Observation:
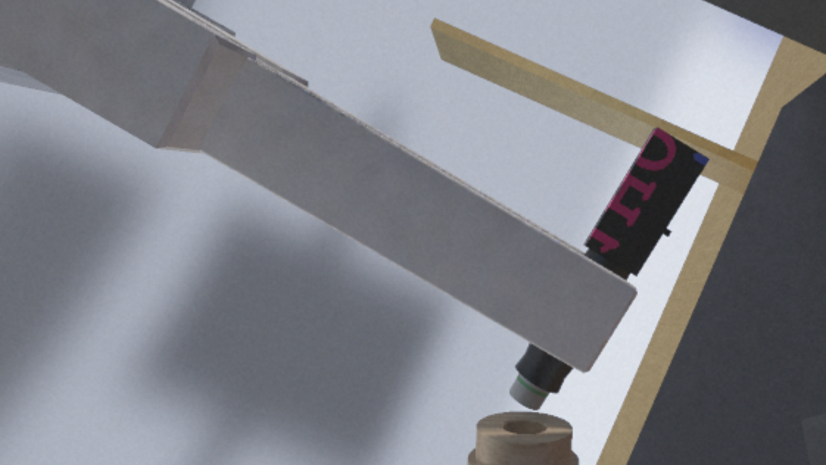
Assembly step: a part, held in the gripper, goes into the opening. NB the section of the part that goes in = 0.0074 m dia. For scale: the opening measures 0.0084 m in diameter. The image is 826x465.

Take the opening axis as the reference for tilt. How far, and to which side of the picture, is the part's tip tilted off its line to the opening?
29° to the left
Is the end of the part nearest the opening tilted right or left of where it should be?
left
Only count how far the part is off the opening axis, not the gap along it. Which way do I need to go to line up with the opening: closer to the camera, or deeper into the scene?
Closer to the camera.
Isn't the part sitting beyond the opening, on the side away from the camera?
Yes
